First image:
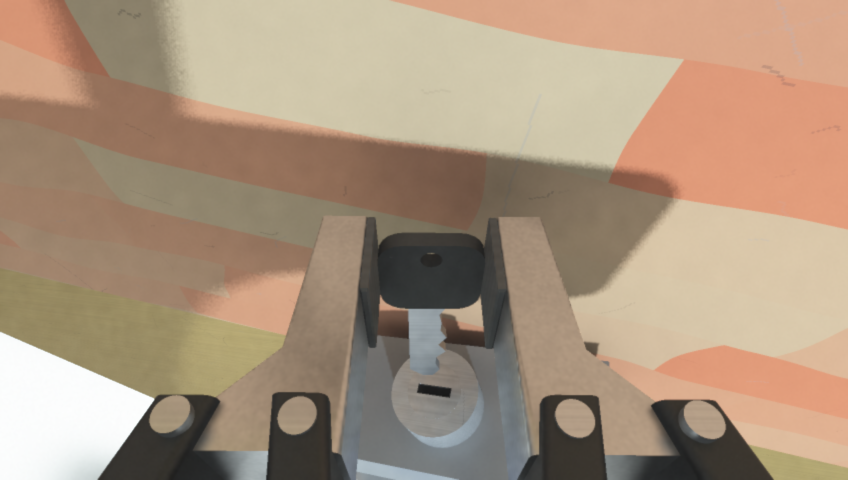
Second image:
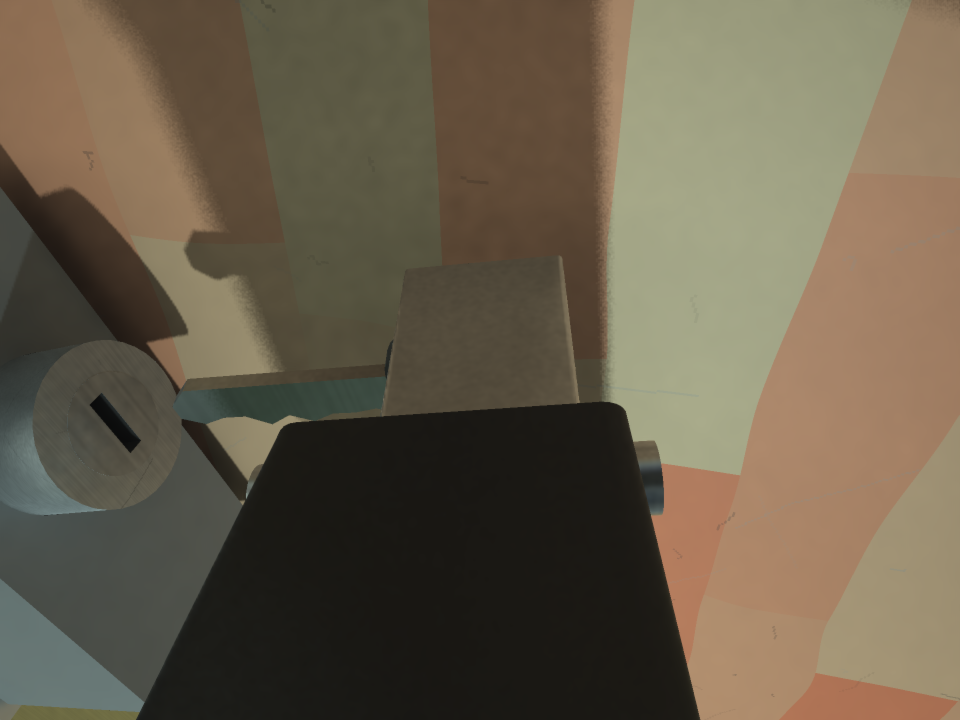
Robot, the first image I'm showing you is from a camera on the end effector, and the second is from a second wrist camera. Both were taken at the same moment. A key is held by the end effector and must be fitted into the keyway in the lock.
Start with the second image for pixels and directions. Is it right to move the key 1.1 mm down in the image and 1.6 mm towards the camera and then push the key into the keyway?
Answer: Not yet. Tilt the key's tail end 4° up in the image and 14° towards the camera, pivoting on its tip. Turn it 12° clockwise, as seen from its tail end. Then make that move, and push it straight in.

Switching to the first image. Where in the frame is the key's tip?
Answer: (427, 370)

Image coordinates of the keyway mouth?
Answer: (434, 390)

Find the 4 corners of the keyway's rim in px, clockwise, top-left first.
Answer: (418, 383), (451, 388), (450, 397), (416, 393)

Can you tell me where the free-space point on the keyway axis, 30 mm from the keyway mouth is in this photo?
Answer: (406, 348)

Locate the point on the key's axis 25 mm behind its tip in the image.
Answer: (429, 317)

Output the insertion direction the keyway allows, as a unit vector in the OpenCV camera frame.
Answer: [0.23, 0.56, 0.79]

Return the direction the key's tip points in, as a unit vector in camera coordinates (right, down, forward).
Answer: [0.00, 0.67, 0.75]

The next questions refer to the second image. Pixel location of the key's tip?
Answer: (179, 406)

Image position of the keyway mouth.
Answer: (116, 423)

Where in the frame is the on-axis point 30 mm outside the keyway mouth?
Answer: (290, 398)

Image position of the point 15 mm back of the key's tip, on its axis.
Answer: (282, 399)

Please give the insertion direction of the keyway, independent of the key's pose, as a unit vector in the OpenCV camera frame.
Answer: [-0.93, 0.14, 0.34]

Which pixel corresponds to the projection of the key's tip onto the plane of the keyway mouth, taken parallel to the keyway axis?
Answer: (124, 414)

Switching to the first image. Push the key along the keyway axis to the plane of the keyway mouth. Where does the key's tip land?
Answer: (435, 383)
